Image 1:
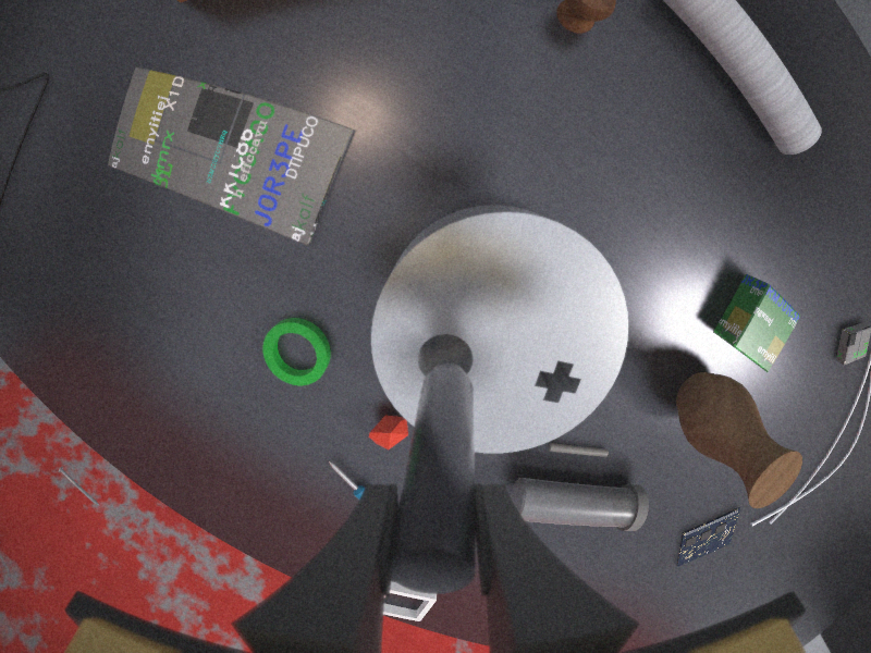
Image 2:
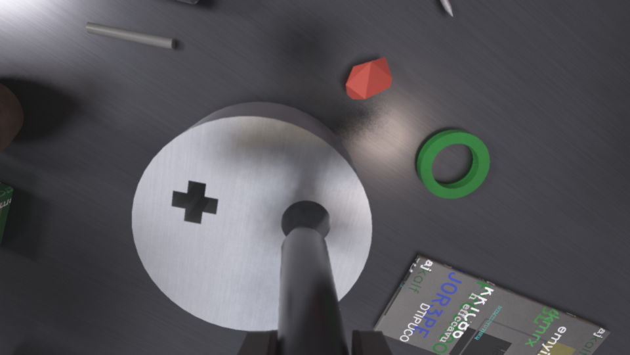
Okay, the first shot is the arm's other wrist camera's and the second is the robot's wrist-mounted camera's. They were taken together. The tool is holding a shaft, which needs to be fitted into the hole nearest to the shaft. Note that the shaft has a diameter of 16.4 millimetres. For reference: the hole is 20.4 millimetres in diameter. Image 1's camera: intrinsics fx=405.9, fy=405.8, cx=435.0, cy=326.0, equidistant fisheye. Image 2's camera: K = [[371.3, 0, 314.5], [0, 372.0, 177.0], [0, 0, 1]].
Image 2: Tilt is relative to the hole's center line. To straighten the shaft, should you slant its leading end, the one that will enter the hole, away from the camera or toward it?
toward
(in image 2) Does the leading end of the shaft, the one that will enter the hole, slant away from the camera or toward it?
away
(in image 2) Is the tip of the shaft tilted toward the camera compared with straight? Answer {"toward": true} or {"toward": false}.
{"toward": false}
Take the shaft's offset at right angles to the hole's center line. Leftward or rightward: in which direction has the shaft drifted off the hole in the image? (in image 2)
Leftward
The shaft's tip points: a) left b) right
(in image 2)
a
